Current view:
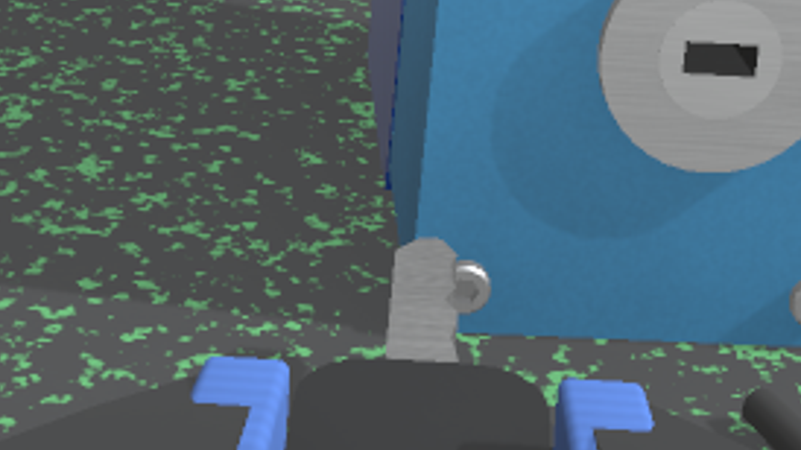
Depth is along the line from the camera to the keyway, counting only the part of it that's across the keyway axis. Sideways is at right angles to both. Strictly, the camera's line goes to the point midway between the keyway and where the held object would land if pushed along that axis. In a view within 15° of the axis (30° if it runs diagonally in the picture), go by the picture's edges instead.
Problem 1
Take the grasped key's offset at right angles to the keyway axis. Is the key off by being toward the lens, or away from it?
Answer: Away from the lens, 5.6 mm.
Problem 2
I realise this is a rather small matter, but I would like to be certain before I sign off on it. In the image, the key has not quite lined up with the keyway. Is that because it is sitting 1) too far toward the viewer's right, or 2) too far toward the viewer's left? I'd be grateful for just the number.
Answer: 2
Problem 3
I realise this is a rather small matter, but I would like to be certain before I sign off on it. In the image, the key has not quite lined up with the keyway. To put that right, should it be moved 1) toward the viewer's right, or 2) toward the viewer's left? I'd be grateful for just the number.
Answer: 1
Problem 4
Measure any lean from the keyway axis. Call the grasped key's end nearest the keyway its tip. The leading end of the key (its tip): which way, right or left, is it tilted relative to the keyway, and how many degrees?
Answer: Right, 6°
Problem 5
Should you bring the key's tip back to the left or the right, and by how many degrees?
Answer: The left, 6°
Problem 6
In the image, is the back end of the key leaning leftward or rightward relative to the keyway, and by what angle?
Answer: Leftward, 6°
